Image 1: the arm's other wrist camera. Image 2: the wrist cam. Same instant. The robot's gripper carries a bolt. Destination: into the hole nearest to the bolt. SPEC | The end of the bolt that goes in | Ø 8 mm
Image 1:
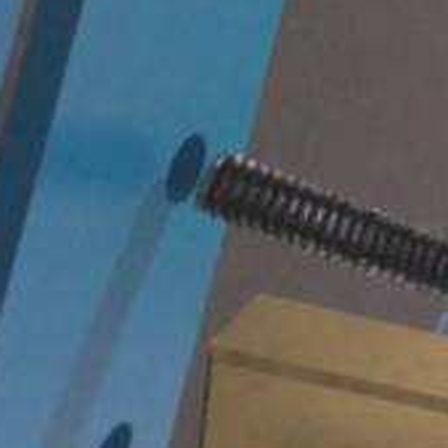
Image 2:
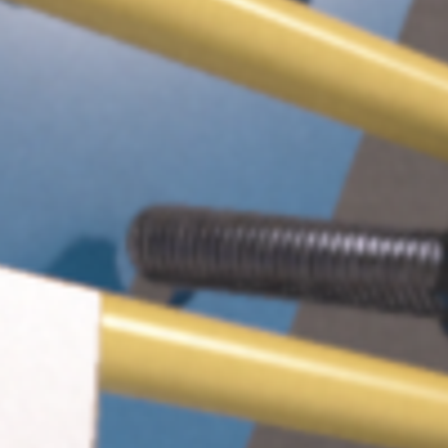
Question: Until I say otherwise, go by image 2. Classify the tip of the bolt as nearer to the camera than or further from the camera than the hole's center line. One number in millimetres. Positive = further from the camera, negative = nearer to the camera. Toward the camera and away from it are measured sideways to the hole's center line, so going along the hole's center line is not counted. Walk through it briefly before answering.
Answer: Image 2: leading end at x=160, y=244, hole at x=159, y=267
Image 1: leading end at x=211, y=180, hole at x=186, y=169
Let g be the gap along the axis, d the offset away from image 2's camera, and s the offset downward in image 2
s ≈ -2.1 mm
In image 2 it looks 0.7 mm out along the axis: 0.59 g + 0.81 d + 0.01 s = 0.7
In image 1 it looks 2.8 mm out along the axis: 0.92 g + 0.24 d + 0.32 s = 2.8
Solving: g = 4.4 mm, d = -2.3 mm
Answer: -2.3
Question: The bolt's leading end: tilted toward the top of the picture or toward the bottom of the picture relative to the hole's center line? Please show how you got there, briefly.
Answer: Leading end at x=160, y=244
30 mm back along its center line: x=381, y=268
If it were straight, that would be at x=373, y=201
The difference has a component of 67.9 px toward the bottom of the picture
At about 11.81 px/mm, that's 67.9 / 11.81 = 5.7 mm
Its back end leans asin(5.7 / 30) = 11° that way, so its leading end points toward the top of the picture
Answer: up
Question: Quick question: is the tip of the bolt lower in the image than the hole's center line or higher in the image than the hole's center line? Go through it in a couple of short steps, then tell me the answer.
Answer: Leading end at x=160, y=244, hole at x=159, y=267
Gap along the axis ≈ 4.4 mm
Pushed straight in, it lands at x=132, y=249
Its miss has a component of 22.3 px toward the top of the picture
Scale that way ≈ 10.72 px/mm
Offset = 22.3 / 10.72 = 2.1 mm
Answer: higher
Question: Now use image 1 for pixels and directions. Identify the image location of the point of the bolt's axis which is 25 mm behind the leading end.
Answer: x=414, y=257
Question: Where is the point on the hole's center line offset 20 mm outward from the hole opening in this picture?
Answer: x=350, y=207
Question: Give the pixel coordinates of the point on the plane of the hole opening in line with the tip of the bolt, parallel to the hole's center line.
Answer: x=173, y=171
